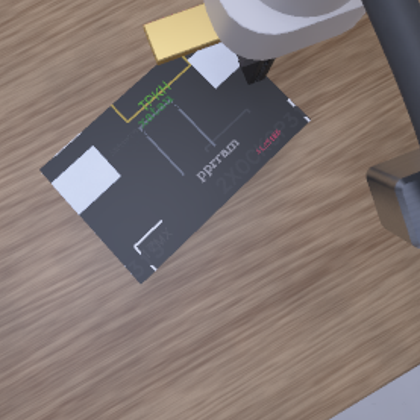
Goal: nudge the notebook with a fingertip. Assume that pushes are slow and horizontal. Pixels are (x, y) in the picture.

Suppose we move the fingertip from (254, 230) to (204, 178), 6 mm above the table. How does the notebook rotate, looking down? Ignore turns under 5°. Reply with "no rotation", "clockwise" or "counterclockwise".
no rotation
